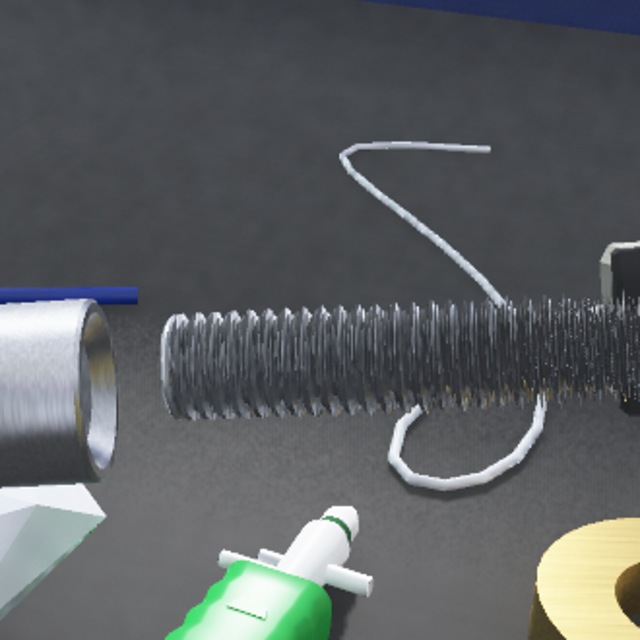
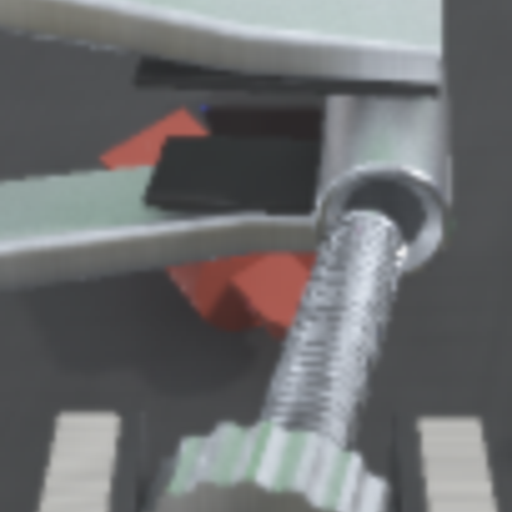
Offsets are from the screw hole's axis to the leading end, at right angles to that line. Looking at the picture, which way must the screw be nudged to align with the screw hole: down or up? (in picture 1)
Down

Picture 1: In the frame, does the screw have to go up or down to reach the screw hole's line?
It has to go down in the frame.

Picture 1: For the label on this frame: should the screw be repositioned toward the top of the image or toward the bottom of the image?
Bottom

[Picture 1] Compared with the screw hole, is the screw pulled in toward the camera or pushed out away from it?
Pulled in

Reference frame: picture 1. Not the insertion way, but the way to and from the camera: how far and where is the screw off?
2 mm too close to the camera

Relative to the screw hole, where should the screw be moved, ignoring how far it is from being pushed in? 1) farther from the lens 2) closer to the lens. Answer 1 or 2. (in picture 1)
1

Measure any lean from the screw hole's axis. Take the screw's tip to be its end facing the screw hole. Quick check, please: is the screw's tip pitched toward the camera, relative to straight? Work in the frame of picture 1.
No

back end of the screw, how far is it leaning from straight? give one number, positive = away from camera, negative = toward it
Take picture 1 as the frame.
-7.5°

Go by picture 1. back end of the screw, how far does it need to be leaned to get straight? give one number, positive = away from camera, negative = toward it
+7.5°
